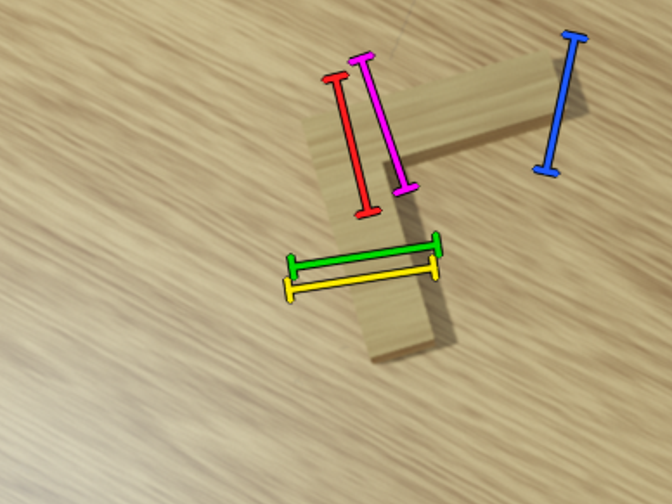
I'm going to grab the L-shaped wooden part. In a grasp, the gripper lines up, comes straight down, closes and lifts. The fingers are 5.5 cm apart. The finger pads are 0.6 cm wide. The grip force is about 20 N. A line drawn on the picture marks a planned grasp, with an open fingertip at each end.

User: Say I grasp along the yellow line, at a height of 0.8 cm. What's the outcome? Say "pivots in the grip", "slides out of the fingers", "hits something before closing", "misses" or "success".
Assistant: success
